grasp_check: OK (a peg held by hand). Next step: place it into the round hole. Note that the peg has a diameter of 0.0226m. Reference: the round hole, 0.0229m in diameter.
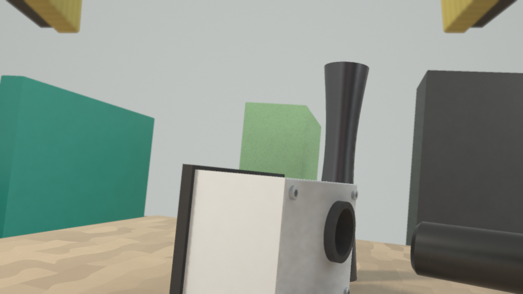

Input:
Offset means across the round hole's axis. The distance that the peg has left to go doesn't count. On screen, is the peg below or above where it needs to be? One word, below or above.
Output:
below
